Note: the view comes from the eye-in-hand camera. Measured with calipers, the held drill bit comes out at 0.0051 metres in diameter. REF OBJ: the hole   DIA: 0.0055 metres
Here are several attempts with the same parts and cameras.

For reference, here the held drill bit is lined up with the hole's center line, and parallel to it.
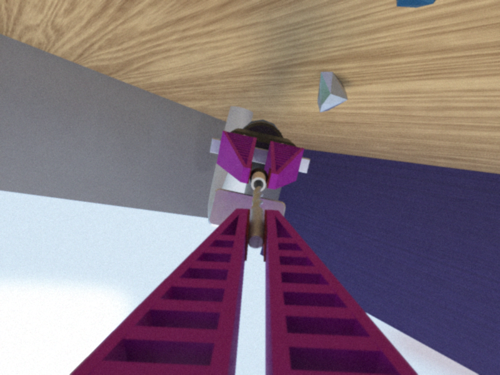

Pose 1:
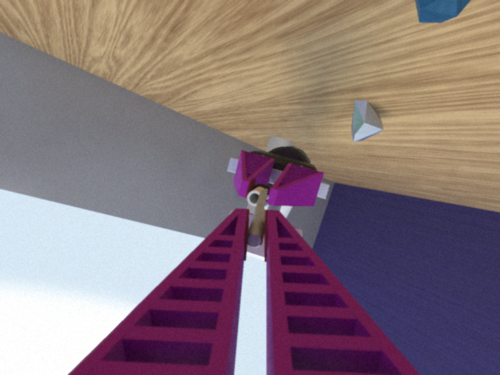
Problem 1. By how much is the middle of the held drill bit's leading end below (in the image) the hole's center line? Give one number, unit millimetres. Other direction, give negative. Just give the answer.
-3.3

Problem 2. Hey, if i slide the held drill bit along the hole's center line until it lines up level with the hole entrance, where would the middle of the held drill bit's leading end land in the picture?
(265, 192)

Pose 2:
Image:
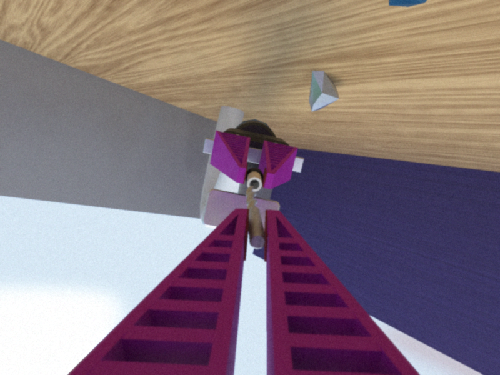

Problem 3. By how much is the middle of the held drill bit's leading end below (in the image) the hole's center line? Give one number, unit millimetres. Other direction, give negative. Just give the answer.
+0.1

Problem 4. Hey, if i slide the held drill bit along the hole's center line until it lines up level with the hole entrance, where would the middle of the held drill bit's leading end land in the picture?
(250, 184)

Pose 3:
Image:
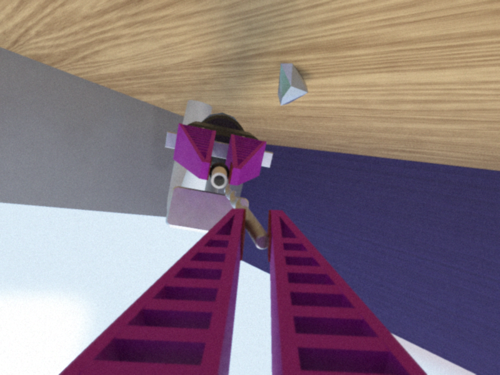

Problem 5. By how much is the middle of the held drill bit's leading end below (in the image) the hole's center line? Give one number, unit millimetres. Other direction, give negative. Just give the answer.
+4.0

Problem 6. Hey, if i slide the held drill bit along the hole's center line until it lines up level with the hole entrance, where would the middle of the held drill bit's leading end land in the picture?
(227, 188)

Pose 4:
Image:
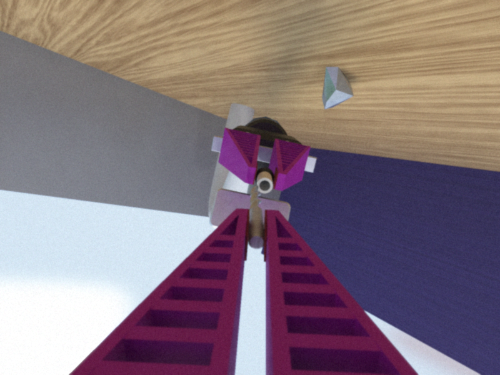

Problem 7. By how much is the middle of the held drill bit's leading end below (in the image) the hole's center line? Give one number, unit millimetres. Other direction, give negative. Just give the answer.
+2.0

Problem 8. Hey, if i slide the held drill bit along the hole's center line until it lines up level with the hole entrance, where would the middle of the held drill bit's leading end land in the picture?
(255, 189)

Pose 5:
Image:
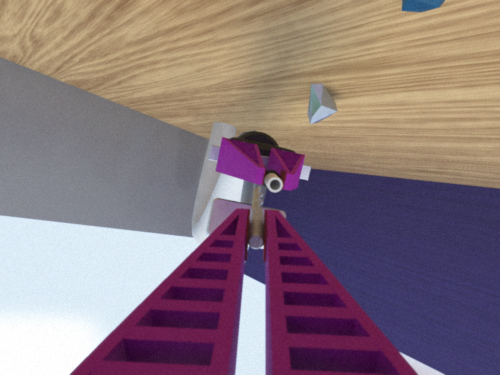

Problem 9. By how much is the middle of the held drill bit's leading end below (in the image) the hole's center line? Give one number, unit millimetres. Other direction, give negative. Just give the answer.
+2.1

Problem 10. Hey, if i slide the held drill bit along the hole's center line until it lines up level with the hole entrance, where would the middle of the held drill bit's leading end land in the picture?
(257, 188)

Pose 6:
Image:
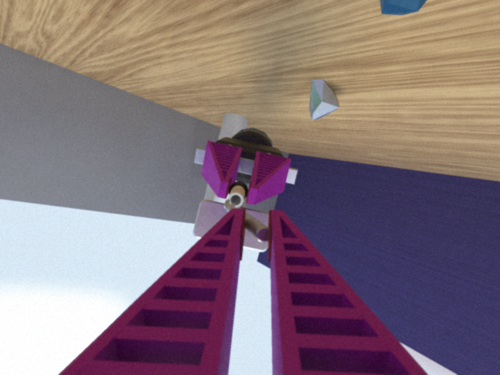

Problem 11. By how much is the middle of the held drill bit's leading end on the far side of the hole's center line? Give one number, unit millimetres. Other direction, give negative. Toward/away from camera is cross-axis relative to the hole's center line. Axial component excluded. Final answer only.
+1.8

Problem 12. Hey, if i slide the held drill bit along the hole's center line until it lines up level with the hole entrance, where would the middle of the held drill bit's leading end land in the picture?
(228, 200)

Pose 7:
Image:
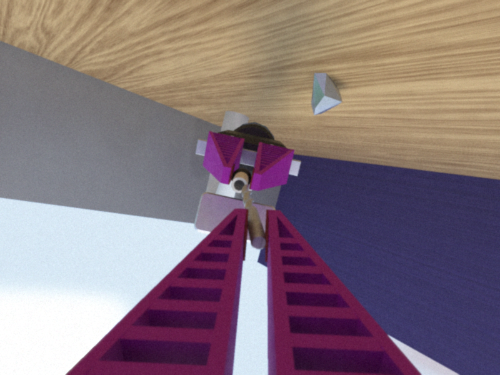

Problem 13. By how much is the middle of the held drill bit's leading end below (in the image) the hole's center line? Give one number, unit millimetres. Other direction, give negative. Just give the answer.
+1.6

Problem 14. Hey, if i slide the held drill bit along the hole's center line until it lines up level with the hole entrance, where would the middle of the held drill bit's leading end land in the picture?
(245, 188)
